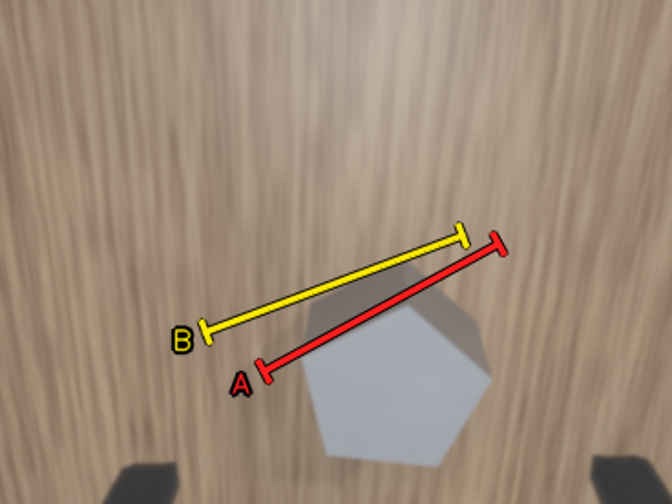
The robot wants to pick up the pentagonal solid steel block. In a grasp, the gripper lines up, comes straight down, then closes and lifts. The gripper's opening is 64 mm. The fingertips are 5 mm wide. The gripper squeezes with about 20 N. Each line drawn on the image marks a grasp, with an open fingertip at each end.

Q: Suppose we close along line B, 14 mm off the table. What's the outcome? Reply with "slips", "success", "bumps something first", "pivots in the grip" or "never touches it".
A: never touches it
